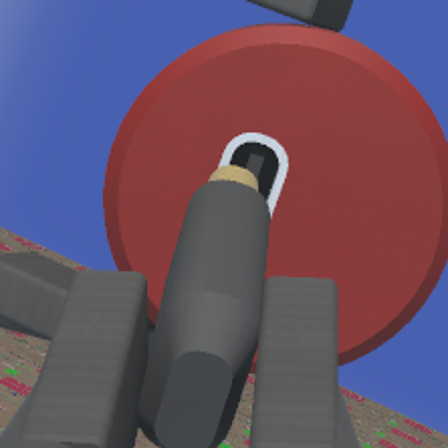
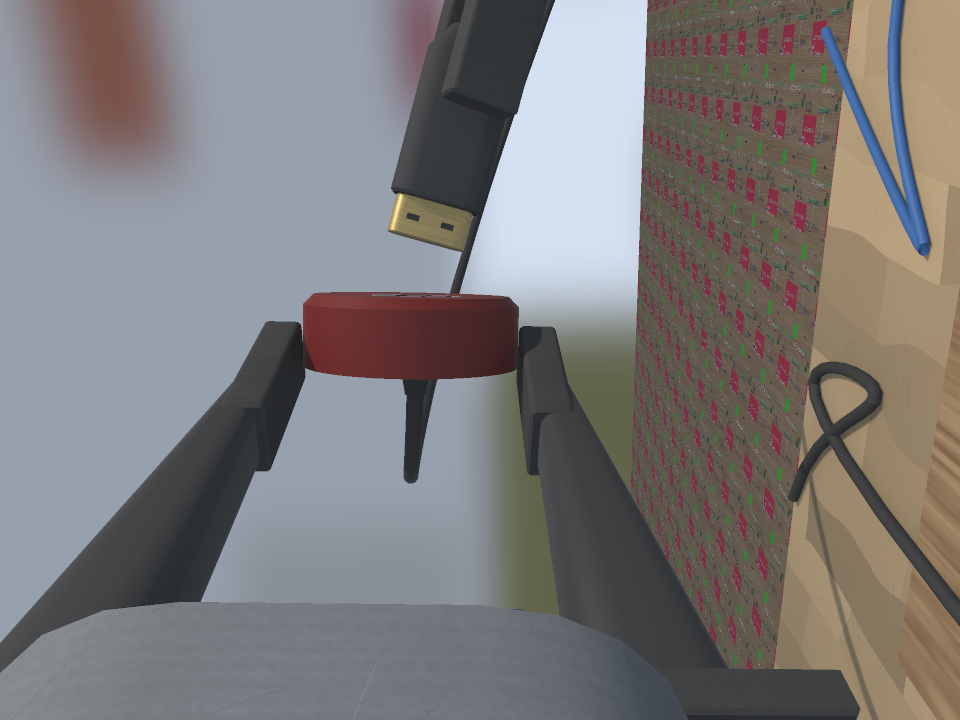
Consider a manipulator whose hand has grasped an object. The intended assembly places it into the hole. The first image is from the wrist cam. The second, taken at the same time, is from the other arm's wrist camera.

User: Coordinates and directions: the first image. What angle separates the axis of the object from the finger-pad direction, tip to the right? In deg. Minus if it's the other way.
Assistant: 0

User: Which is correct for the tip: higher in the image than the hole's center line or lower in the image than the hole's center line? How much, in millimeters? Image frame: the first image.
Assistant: lower, 1.2 mm

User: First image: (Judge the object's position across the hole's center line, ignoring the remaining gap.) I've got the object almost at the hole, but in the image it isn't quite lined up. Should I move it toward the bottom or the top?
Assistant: top

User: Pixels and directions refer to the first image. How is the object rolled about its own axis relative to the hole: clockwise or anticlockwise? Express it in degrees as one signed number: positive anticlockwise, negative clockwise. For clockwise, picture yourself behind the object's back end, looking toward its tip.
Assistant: +3

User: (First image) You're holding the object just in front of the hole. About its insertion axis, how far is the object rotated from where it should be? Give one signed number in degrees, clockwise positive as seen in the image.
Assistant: -3°

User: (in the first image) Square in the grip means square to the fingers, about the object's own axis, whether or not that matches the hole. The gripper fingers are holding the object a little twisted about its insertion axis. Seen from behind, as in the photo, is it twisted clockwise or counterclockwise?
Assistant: Clockwise

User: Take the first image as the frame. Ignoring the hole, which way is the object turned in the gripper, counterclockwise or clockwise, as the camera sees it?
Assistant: It's turned clockwise in the gripper.

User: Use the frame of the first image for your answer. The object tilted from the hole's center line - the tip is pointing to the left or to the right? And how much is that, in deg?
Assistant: right, 1 degree

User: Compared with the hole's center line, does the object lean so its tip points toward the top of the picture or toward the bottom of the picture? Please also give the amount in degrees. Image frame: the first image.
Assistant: up, 14 degrees

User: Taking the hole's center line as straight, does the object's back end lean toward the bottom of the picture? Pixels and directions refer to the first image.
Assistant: yes
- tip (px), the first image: (221, 225)
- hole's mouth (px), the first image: (240, 203)
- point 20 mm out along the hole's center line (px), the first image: (235, 226)
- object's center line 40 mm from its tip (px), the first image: (197, 374)
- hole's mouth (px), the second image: (416, 295)
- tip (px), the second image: (425, 241)
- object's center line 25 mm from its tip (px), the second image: (454, 129)
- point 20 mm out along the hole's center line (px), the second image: (417, 204)
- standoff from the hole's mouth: 11.9 mm
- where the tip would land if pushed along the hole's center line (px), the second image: (424, 296)
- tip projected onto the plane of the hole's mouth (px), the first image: (225, 211)

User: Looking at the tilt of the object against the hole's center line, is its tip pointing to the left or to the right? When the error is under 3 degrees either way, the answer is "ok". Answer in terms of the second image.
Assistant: left
